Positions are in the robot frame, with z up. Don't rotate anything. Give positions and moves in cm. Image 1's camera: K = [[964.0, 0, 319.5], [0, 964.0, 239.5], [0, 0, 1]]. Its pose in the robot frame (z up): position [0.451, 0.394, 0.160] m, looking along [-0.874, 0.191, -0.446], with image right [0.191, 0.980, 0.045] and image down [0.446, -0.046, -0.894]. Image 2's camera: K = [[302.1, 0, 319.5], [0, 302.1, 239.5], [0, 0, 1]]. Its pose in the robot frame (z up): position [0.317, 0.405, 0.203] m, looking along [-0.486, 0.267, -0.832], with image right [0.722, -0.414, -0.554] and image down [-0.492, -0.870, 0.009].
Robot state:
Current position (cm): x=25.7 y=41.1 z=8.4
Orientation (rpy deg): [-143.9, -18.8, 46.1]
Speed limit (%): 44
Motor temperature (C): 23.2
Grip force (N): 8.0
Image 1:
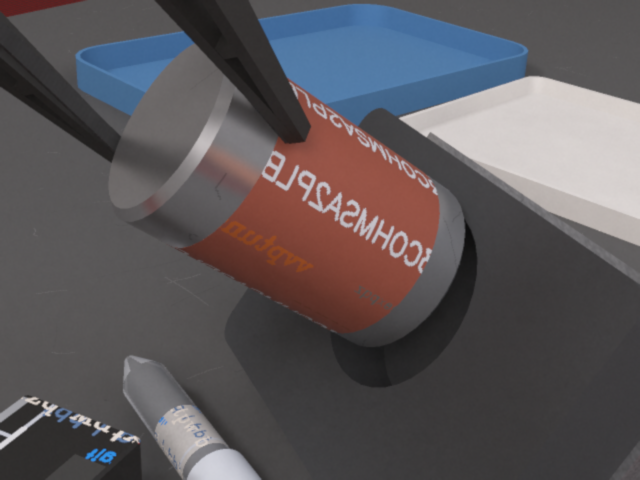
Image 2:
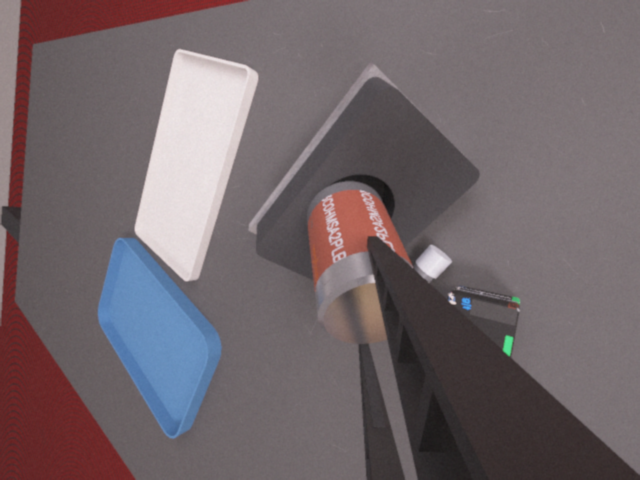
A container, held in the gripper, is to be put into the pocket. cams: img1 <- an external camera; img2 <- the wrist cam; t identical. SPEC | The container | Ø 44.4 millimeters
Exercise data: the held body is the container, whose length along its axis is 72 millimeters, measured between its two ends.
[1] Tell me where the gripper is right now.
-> x=25.7 y=41.1 z=8.4
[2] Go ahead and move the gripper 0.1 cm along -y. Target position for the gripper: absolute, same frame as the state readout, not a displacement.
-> x=25.7 y=41.0 z=8.4
